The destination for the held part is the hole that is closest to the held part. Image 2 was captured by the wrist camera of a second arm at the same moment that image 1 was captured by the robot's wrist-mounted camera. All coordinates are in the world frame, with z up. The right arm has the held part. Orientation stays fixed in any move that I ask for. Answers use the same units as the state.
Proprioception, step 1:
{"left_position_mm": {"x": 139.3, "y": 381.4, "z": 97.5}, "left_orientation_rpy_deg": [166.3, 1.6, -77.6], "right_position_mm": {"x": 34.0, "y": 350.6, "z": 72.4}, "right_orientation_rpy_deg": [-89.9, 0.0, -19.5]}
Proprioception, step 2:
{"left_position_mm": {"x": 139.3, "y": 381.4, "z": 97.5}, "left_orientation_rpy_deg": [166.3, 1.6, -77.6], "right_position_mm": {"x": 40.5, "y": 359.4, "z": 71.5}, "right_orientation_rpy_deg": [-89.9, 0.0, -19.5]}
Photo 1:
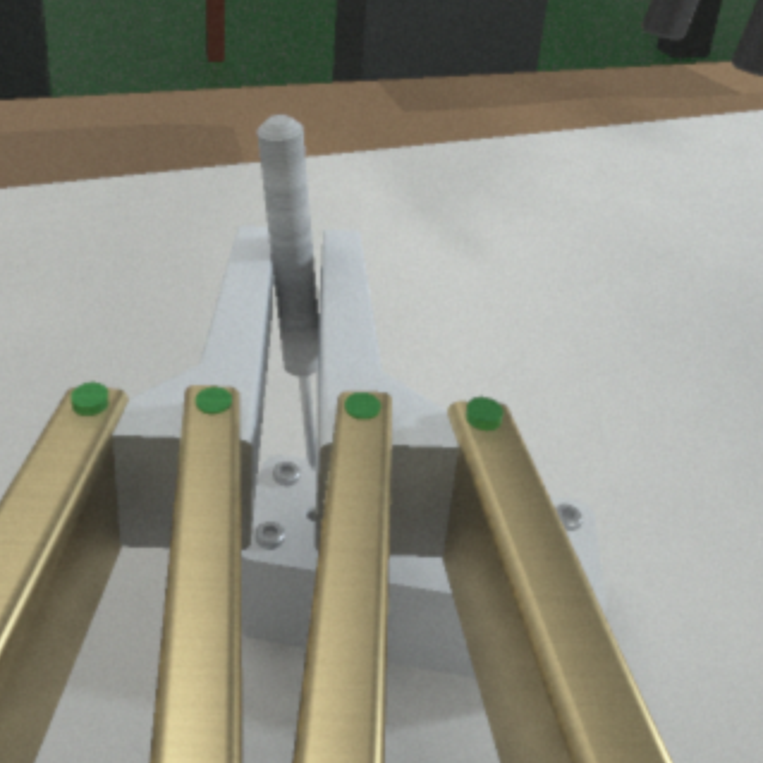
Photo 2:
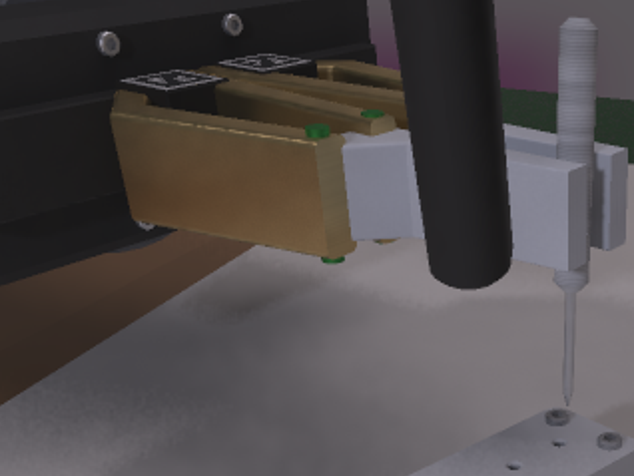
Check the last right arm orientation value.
[-89.9, 0.0, -19.5]

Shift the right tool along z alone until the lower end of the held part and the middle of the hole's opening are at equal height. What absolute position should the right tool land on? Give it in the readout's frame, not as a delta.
{"x": 40.5, "y": 359.4, "z": 62.3}

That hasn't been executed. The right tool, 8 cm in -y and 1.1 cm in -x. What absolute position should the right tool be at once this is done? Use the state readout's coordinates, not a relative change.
{"x": 29.5, "y": 279.4, "z": 71.5}

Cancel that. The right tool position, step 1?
{"x": 34.0, "y": 350.6, "z": 72.4}
